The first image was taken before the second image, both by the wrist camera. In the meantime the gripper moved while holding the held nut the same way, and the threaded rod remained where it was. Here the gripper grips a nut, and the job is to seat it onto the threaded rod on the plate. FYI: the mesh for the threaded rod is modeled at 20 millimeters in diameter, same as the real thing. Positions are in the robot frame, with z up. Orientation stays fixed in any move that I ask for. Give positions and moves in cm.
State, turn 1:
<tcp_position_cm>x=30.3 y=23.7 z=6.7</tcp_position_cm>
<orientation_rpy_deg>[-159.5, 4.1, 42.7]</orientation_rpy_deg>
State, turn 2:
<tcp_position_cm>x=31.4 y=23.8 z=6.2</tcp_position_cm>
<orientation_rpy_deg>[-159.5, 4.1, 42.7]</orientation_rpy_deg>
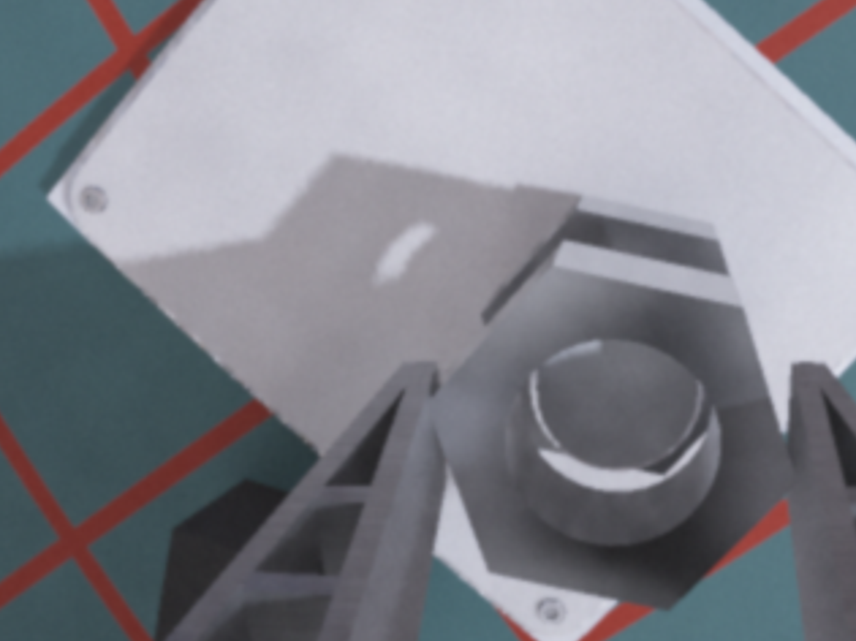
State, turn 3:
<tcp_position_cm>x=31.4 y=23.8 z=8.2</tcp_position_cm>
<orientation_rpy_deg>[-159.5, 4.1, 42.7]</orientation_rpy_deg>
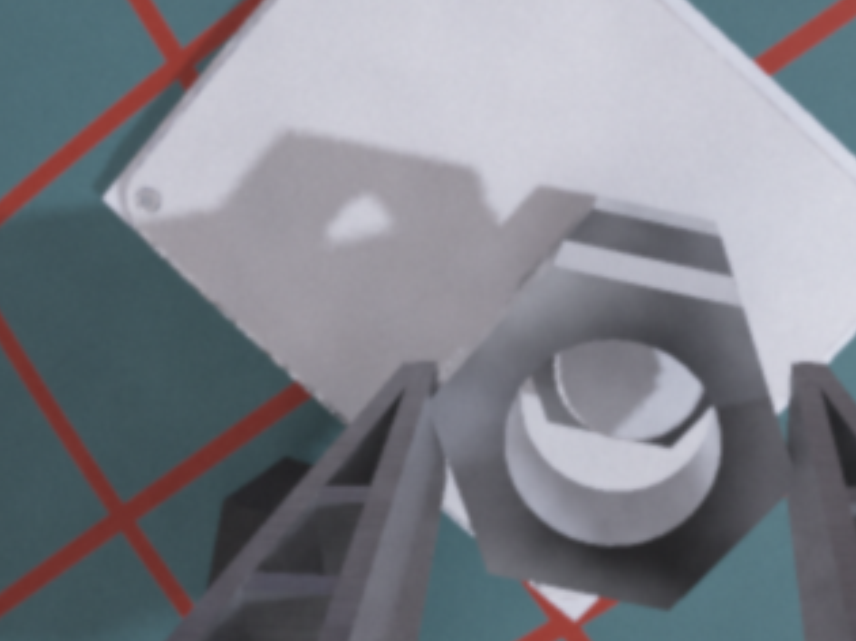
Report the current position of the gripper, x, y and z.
x=31.4 y=23.8 z=8.2
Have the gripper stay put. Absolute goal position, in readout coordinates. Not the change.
x=31.4 y=23.8 z=8.2
